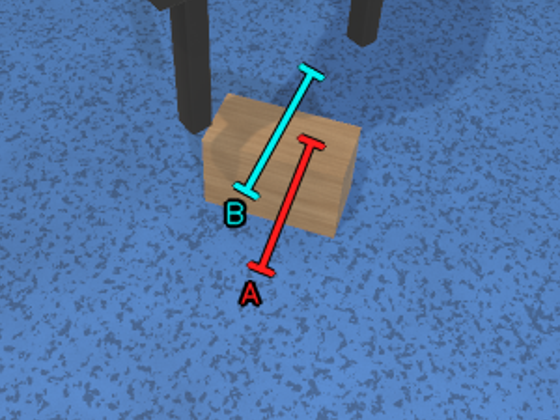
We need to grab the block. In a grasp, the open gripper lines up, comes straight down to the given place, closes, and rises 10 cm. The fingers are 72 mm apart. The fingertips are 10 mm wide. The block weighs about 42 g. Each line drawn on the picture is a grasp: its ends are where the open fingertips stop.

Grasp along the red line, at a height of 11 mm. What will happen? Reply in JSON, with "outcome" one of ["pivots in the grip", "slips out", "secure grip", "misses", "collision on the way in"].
{"outcome": "secure grip"}
